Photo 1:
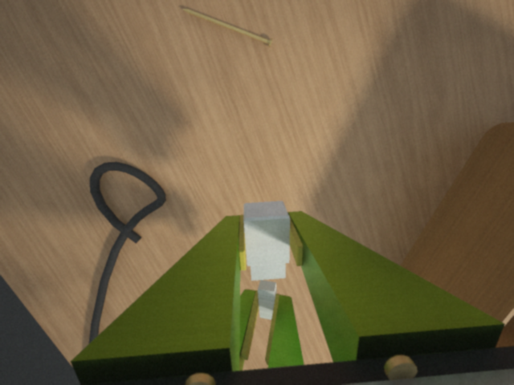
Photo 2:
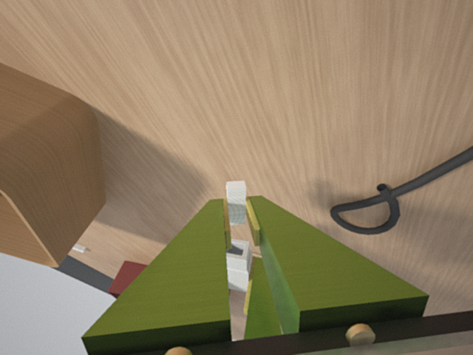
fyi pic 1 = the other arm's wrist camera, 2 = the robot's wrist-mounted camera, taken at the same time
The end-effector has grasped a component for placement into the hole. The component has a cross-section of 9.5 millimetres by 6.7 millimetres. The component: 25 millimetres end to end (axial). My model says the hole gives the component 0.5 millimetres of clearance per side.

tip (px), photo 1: [267, 285]
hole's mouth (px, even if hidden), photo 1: [267, 270]
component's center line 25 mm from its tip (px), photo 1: [268, 313]
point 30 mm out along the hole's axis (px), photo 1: [268, 311]
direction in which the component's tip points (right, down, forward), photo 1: [-0.05, -0.89, -0.45]
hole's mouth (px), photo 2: [235, 248]
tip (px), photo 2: [236, 220]
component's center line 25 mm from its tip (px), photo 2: [235, 185]
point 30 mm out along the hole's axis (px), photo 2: [233, 213]
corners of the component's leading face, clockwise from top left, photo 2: [228, 217], [243, 215], [245, 224], [228, 225]
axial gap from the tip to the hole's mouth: 17.3 mm
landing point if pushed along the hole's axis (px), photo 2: [237, 239]
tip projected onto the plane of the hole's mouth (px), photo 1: [266, 261]
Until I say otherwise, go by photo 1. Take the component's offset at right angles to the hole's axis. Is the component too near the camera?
No
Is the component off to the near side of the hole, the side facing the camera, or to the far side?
far
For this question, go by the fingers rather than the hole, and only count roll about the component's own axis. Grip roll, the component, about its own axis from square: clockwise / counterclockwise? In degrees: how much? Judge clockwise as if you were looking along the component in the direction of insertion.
0°
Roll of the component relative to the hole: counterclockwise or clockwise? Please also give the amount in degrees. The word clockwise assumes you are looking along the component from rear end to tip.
counterclockwise, 18°
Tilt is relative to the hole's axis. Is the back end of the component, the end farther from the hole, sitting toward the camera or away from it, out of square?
Away from it
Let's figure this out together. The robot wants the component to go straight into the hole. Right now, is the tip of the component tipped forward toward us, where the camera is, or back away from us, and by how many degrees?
Forward toward us, 4 degrees.
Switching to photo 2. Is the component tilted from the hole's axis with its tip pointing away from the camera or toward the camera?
toward
